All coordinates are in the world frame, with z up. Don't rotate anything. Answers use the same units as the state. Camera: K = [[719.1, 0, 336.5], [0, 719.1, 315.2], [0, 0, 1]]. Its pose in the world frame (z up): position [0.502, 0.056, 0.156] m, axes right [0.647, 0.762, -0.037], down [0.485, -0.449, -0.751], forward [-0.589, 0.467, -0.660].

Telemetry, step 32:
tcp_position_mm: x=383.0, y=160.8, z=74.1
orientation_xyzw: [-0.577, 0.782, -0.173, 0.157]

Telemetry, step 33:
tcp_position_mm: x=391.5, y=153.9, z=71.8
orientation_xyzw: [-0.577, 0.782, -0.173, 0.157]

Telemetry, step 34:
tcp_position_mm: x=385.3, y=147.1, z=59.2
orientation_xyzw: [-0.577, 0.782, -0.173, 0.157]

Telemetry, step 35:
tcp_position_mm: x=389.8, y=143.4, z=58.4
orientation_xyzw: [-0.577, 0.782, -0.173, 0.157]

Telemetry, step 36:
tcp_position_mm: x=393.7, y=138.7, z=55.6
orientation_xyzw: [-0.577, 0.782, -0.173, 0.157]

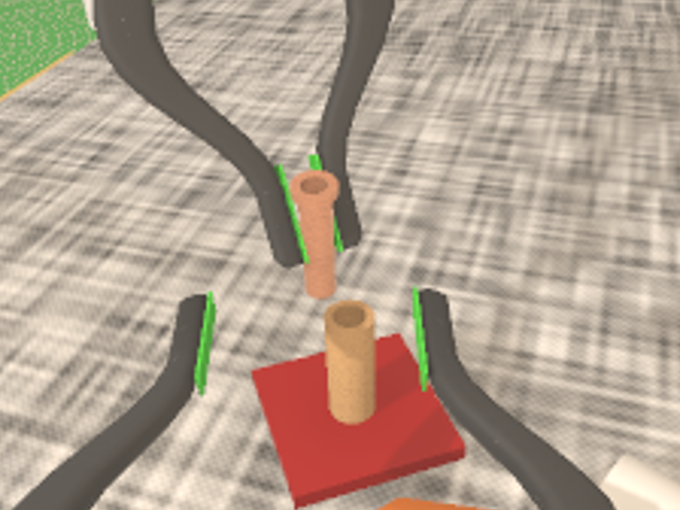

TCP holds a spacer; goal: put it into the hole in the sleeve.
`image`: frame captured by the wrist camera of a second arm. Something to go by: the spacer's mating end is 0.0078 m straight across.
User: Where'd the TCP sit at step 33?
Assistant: x=391.5, y=153.9, z=71.8
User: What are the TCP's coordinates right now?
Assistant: x=393.7, y=138.7, z=55.6
